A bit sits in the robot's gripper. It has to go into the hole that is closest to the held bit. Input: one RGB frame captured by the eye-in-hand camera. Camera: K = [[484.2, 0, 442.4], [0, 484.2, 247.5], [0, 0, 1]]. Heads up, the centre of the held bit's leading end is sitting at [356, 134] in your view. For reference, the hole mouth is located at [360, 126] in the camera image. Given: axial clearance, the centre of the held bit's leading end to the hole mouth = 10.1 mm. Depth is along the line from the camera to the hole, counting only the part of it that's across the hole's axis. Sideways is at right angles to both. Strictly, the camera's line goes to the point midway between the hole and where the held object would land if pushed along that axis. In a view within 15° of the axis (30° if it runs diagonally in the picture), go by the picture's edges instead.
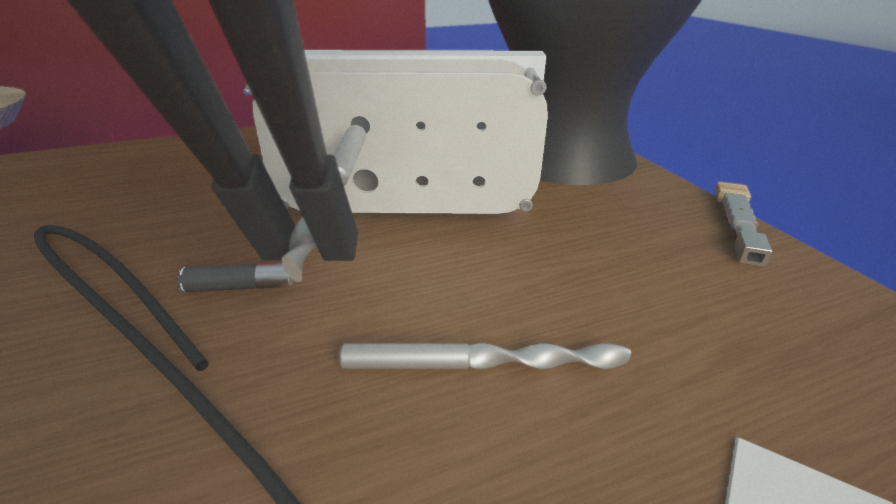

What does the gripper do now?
It's lined up and straight, so guide it straight in.
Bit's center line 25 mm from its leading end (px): [345, 157]
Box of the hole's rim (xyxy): [350, 116, 370, 135]
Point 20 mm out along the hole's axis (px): [352, 142]
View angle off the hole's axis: 21°
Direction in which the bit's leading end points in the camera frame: [0.02, -0.54, 0.84]
